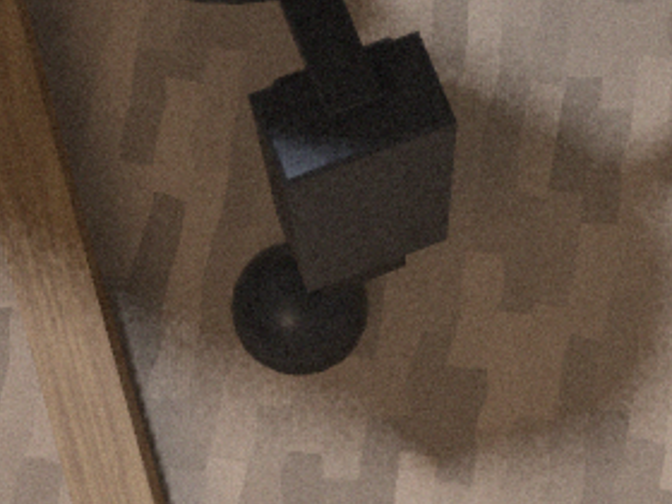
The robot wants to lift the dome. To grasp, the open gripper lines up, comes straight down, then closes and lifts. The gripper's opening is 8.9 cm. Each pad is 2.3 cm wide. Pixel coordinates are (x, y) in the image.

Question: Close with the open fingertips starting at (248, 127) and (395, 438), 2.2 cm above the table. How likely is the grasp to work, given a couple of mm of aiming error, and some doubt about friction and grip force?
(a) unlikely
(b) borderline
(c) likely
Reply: a
